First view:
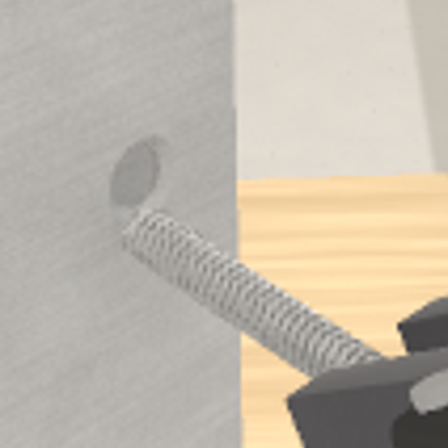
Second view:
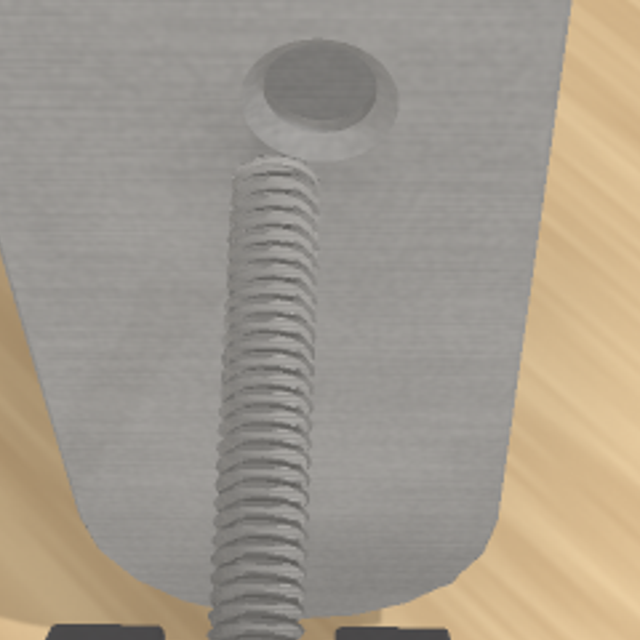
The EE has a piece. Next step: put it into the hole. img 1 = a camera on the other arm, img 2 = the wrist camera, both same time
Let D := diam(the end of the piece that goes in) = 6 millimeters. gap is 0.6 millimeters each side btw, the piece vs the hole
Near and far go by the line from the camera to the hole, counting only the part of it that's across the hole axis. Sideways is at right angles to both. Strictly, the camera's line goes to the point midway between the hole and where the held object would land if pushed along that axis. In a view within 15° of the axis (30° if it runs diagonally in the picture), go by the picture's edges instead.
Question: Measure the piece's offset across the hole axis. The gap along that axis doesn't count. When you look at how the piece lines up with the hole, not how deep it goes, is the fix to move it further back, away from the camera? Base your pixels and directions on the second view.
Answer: No
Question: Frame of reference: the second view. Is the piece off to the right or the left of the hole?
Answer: It's off to the left.
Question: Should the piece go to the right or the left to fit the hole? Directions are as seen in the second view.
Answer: It should go to the right.
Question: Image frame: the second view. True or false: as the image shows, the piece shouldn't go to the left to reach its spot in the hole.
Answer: True
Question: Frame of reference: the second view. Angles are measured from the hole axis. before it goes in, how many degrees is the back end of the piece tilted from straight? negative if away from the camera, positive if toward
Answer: -9°
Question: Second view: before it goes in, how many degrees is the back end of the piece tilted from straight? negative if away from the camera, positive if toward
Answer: -9°
